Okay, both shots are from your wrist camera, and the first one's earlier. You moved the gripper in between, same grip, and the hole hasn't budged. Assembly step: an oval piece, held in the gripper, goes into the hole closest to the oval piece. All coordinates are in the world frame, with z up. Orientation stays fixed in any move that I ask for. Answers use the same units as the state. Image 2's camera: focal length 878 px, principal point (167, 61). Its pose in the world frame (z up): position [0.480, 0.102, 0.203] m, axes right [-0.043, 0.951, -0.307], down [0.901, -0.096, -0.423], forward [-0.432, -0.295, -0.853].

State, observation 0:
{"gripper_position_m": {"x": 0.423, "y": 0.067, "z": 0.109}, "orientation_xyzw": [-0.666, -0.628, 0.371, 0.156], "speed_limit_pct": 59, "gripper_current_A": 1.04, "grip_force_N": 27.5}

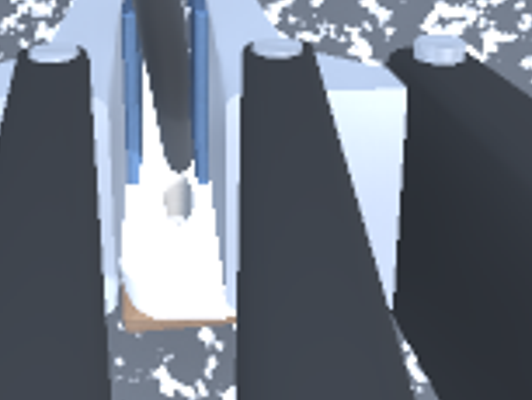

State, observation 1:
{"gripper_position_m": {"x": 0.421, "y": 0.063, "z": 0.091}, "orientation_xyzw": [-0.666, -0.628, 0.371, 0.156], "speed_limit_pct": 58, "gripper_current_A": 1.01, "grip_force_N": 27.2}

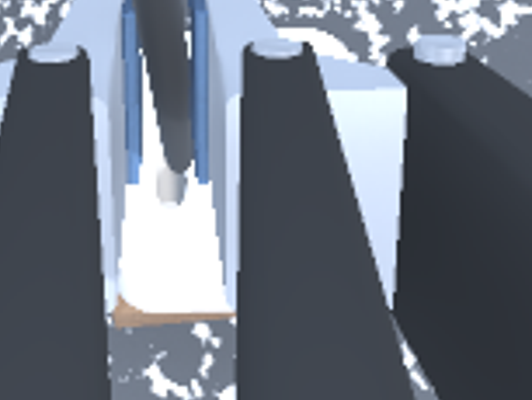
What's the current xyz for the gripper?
{"x": 0.421, "y": 0.063, "z": 0.091}

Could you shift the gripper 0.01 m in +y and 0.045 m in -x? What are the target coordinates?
{"x": 0.376, "y": 0.073, "z": 0.091}
